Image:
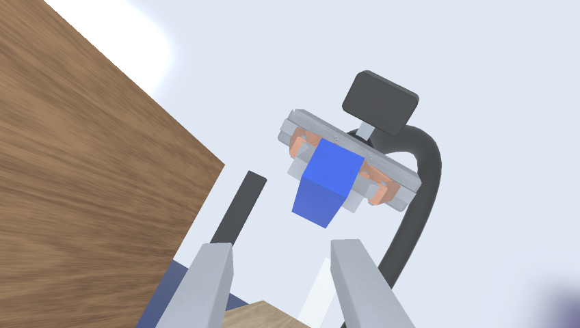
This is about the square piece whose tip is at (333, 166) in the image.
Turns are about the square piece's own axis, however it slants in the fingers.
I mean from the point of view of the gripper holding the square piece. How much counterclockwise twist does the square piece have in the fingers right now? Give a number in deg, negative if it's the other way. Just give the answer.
-6

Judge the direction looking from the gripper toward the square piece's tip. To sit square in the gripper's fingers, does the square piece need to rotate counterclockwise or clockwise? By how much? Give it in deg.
counterclockwise, 6°
